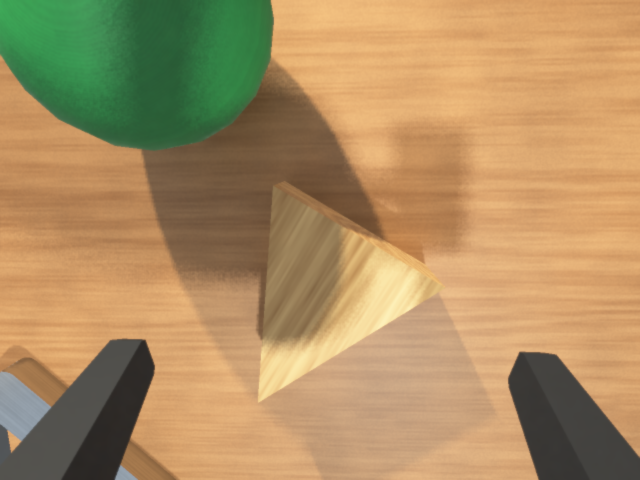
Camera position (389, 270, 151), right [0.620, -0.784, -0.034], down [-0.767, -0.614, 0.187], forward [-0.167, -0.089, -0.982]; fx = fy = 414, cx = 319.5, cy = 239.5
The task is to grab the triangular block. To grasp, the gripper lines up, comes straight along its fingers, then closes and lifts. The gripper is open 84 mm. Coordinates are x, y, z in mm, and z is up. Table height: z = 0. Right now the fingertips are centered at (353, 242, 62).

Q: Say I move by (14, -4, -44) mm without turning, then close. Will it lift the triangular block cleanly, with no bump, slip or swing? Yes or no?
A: Yes
